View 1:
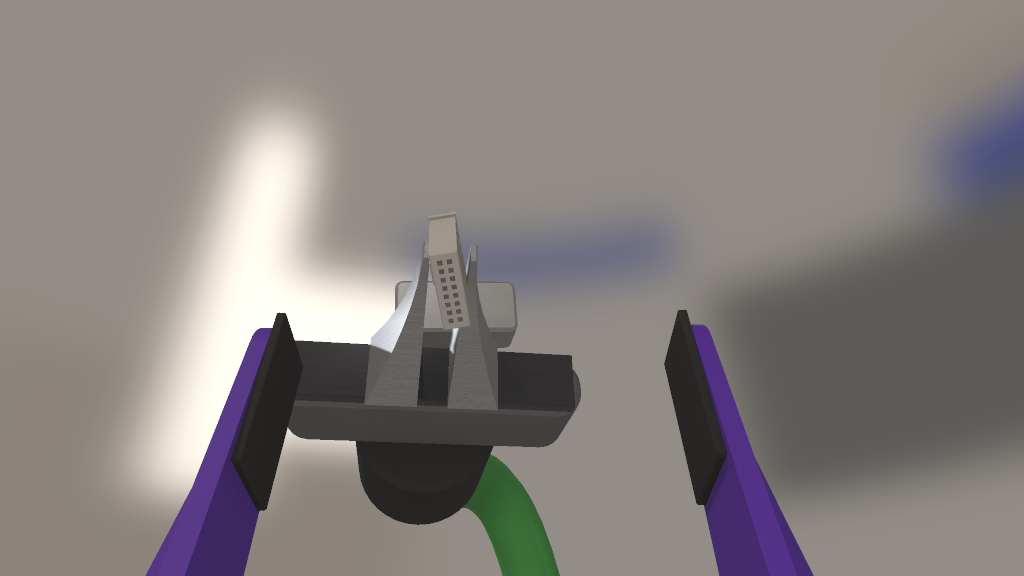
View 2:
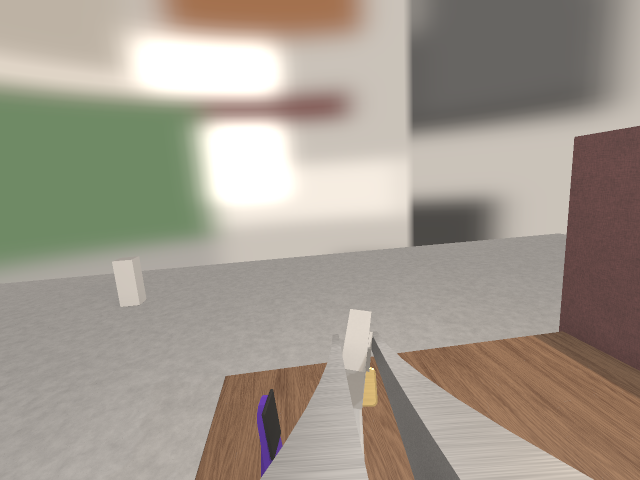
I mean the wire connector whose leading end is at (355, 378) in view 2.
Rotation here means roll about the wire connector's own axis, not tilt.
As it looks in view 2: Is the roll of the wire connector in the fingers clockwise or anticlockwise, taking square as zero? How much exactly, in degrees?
Clockwise, 14°

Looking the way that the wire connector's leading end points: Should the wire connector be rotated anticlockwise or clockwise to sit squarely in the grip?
Anticlockwise

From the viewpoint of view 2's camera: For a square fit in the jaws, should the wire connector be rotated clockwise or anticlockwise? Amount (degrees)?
Anticlockwise, 14°

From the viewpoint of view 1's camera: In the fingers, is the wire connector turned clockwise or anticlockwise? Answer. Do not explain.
Anticlockwise
